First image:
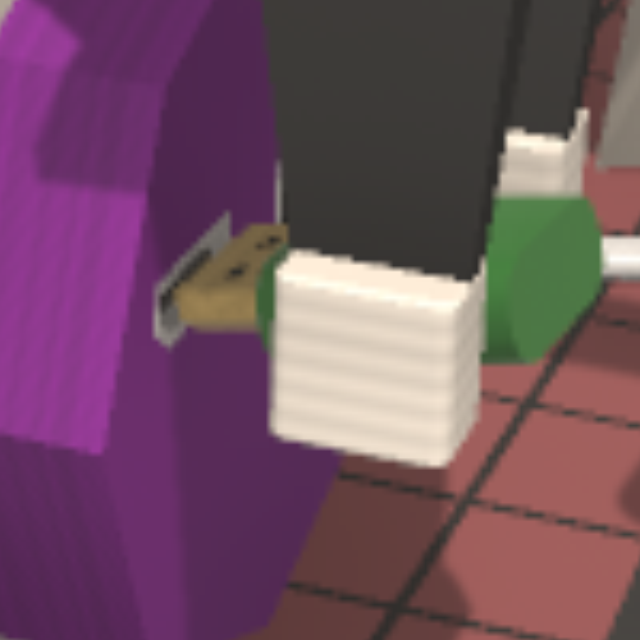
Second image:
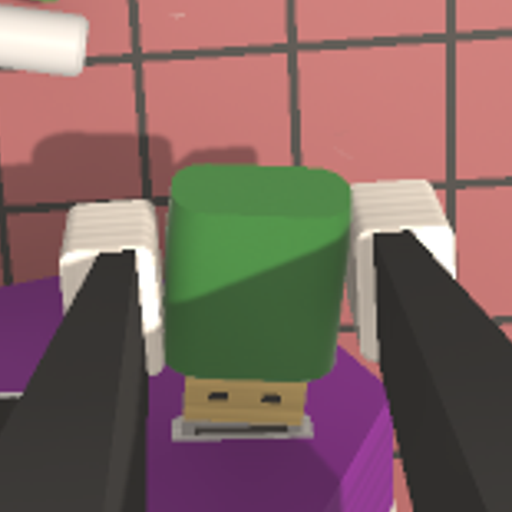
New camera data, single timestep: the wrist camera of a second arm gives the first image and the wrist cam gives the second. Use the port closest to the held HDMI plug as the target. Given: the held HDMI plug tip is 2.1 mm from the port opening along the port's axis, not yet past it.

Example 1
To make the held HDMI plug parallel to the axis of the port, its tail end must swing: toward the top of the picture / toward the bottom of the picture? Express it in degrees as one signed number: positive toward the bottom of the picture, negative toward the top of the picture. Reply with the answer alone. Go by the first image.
10.4
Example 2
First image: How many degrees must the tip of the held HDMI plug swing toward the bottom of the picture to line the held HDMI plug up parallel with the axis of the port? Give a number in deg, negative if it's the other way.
-10.4
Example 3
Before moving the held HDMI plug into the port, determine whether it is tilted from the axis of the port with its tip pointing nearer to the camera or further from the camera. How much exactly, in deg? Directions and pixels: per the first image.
11.6 degrees further
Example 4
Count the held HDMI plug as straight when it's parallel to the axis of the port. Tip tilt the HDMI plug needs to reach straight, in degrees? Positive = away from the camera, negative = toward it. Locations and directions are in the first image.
-11.6°
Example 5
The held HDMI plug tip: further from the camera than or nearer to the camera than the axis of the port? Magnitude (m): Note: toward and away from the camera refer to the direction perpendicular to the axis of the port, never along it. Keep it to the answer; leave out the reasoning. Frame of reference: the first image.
0.0005 m nearer
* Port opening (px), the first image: (193, 283)
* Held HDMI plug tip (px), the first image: (215, 281)
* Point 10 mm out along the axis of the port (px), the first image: (301, 305)
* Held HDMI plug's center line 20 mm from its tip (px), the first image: (422, 279)
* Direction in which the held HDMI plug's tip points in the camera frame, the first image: [-0.90, 0.03, 0.43]
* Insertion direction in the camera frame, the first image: [-0.95, -0.17, 0.26]
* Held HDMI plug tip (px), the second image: (241, 410)
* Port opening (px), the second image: (241, 423)
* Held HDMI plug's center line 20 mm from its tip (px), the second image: (253, 280)
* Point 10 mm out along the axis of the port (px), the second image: (238, 348)
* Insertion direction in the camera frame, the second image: [0.07, 0.94, 0.32]
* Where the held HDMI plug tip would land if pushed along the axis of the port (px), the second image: (242, 426)
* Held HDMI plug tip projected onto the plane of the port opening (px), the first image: (192, 276)
